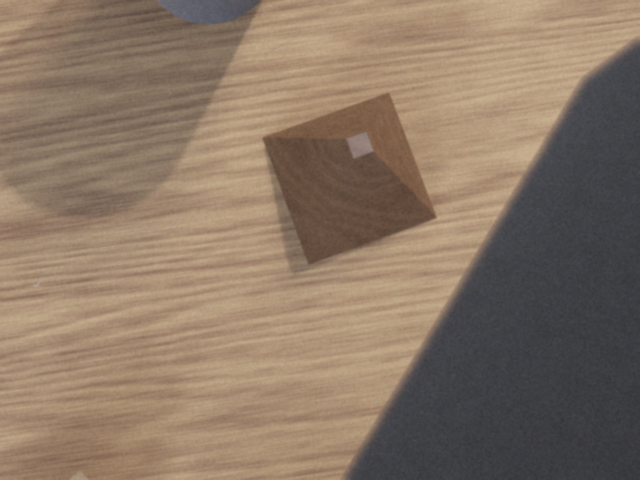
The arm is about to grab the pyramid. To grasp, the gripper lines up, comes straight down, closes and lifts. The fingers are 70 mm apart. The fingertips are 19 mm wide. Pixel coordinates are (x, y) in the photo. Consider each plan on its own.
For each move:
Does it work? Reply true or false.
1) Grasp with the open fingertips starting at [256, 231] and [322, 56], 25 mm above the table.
false
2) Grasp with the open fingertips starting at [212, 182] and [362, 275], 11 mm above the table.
false
